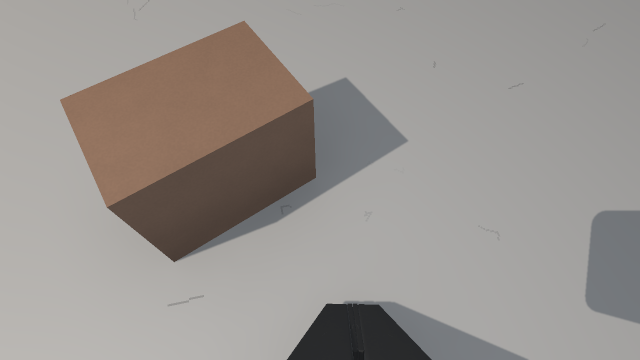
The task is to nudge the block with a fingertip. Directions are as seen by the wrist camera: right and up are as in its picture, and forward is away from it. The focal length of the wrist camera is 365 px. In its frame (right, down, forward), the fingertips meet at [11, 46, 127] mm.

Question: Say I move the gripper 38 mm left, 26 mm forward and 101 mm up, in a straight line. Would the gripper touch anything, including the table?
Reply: Yes.
